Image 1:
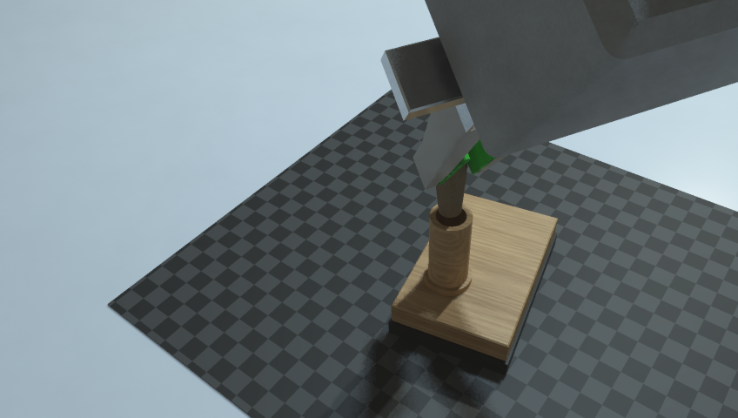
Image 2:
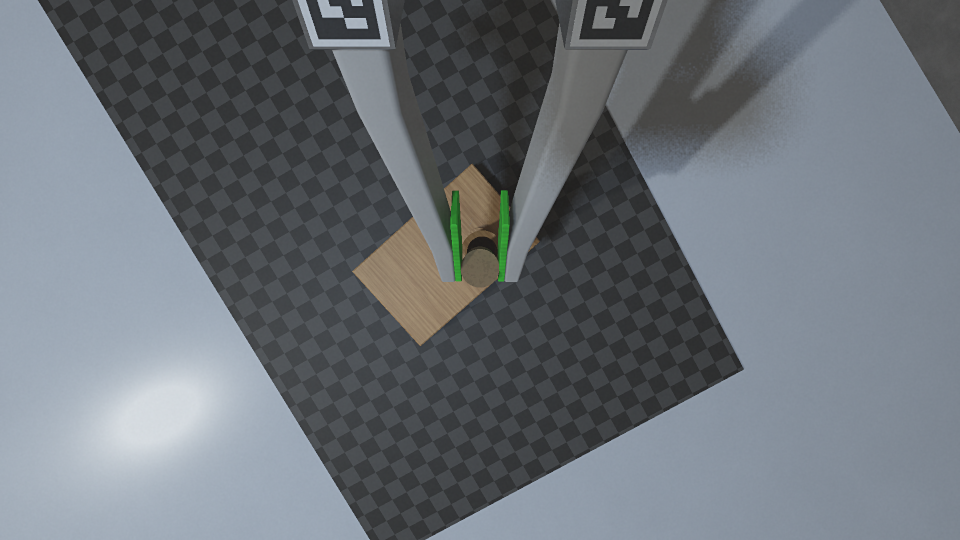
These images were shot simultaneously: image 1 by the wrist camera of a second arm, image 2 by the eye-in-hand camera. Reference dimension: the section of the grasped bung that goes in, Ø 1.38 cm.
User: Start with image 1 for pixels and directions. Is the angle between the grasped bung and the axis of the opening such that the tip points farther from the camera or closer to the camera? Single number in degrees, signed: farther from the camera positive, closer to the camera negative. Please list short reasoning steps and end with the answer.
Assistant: Tip at (449, 210)
10 mm back along its center line: (450, 193)
If it were straight, that would be at (450, 193)
The difference has a component of 0.6 px farther from the camera
At about 1.47 px/mm, that's 0.6 / 1.47 = 0.4 mm
Its rear end leans asin(0.4 / 10) = 2° that way, so its tip points closer to the camera
So: -2
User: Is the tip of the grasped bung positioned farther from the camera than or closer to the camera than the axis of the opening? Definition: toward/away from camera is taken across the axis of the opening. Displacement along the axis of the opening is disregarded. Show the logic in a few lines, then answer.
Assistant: Tip at (449, 210), opening at (451, 215)
Gap along the axis ≈ 0.4 mm
Pushed straight in, it lands at (449, 210)
Its miss has a component of 4.9 px farther from the camera
Scale that way ≈ 1.49 px/mm
Offset = 4.9 / 1.49 = 3.3 mm
So: Farther
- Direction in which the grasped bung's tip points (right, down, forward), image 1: [0.07, 0.76, 0.64]
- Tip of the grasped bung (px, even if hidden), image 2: (479, 258)
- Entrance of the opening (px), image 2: (482, 251)
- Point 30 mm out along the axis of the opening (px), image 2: (482, 254)
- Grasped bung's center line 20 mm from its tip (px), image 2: (479, 263)
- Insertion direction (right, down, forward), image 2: [0.00, -0.08, 1.00]
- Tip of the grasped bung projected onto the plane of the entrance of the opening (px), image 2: (479, 258)
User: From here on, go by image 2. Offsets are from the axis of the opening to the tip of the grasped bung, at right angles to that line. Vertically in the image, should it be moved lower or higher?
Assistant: Higher
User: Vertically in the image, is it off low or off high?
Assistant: Low
